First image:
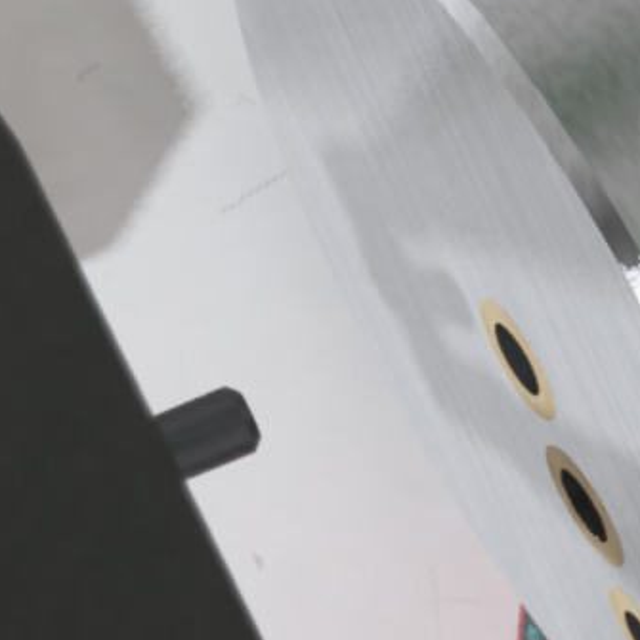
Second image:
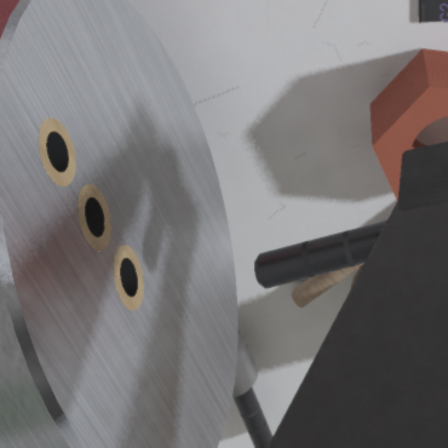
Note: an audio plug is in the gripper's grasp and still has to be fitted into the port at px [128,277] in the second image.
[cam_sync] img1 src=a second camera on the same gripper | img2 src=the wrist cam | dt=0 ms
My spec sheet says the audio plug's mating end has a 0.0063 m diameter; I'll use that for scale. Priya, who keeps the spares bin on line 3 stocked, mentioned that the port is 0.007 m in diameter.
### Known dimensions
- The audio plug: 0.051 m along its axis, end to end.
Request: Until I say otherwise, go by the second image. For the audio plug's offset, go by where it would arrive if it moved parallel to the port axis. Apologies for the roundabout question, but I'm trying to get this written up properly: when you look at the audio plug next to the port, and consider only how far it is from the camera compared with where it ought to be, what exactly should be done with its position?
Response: Move it closer to the camera

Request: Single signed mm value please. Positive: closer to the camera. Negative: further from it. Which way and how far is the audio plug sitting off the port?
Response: -2

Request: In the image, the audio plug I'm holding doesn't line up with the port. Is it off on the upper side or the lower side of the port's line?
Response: lower

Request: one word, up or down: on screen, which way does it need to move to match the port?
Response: up
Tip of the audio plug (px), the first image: (250, 414)
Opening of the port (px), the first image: (516, 359)
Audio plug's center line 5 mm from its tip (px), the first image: (195, 437)
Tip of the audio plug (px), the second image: (258, 272)
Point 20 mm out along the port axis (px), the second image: (237, 245)
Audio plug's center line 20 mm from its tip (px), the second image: (366, 244)
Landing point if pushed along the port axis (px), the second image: (139, 306)
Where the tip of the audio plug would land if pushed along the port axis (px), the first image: (497, 302)
